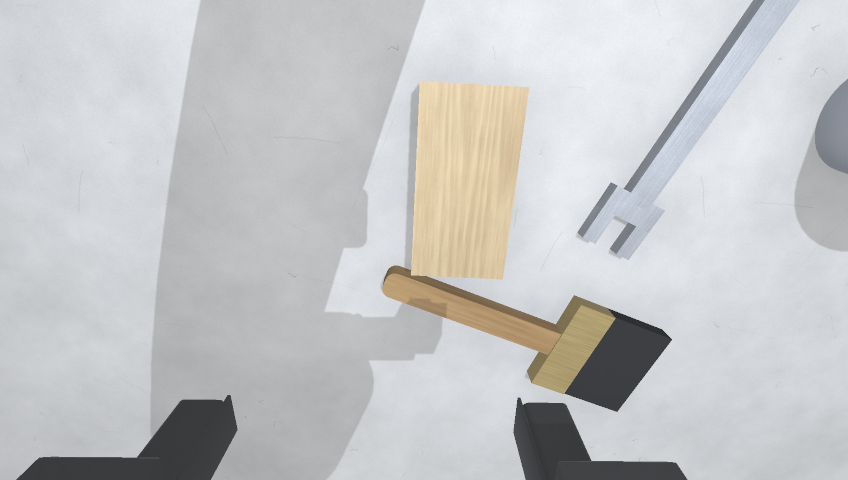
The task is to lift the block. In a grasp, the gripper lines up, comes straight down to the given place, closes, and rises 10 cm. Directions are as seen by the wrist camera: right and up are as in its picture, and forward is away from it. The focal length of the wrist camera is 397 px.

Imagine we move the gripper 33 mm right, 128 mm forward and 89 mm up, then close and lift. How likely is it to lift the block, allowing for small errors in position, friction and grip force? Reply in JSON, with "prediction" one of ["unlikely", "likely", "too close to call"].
{"prediction": "likely"}

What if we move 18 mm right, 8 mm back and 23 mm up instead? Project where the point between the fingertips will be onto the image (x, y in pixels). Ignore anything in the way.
[458, 321]

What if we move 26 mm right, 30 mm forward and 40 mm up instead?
[473, 238]

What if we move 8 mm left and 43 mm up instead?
[340, 226]

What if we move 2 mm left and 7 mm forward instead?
[370, 400]

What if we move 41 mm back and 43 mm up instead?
[335, 212]

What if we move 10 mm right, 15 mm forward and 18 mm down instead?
[418, 456]
